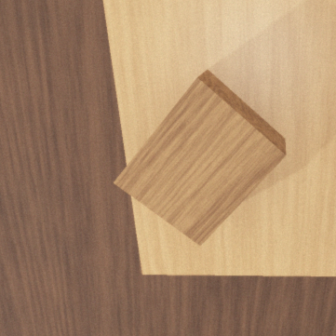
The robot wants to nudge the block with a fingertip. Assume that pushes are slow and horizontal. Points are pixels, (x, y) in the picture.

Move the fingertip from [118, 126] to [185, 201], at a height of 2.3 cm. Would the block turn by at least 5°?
Yes.
